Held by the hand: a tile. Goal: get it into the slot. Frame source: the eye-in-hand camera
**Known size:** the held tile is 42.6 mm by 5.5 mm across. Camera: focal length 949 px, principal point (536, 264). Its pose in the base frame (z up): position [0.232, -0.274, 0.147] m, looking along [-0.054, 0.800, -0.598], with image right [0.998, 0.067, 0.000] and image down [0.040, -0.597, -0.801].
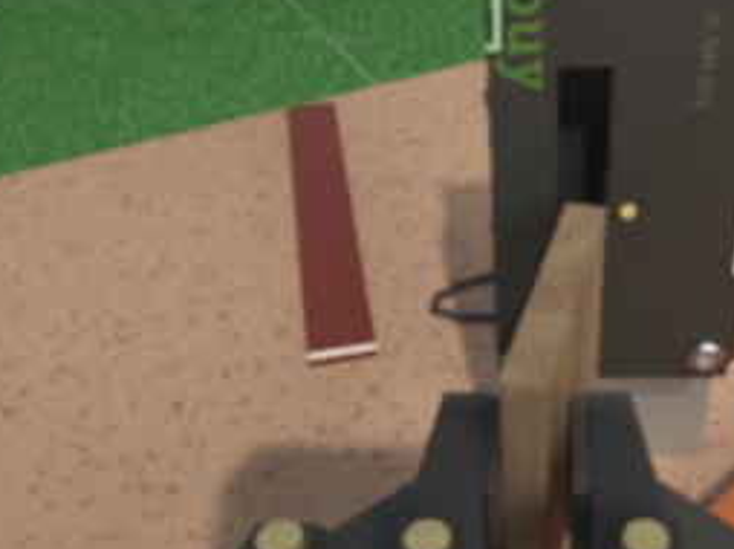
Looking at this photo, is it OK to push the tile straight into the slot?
Not yet. Tilt the tile's back end 13 deg right, pivoting on its leading end. Move the tile 1.0 mm right and 15.6 mm to the near side. Then guide it straight in.
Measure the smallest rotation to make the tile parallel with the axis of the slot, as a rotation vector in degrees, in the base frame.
[0, 0, 13]
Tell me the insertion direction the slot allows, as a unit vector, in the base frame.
[-0.07, 1.00, 0.00]
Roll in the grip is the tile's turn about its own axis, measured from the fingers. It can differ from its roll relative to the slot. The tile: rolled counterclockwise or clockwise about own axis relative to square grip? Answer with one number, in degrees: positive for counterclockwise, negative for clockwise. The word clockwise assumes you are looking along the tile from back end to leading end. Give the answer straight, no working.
0
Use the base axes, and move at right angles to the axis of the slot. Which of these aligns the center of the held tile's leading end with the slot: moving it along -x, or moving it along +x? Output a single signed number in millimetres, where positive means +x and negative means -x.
-0.2
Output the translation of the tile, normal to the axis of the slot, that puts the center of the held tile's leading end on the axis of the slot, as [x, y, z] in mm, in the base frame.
[-0.2, 0.0, 15.7]
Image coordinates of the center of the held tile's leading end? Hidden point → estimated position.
(581, 324)
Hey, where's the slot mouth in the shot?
(581, 210)
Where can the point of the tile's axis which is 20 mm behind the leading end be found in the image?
(552, 420)
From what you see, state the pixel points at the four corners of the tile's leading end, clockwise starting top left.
(567, 202), (606, 207), (593, 427), (560, 421)
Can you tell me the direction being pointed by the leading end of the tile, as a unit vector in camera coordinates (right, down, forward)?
[0.23, -0.58, 0.78]
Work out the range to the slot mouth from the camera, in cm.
13.8 cm
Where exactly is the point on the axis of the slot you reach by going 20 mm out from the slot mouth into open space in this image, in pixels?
(586, 296)
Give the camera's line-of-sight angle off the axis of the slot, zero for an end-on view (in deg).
34
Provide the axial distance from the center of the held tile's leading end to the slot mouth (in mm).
7.2
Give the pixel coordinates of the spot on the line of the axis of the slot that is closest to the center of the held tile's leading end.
(583, 239)
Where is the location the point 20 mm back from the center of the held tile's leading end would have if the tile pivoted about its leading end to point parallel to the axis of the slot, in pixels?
(587, 423)
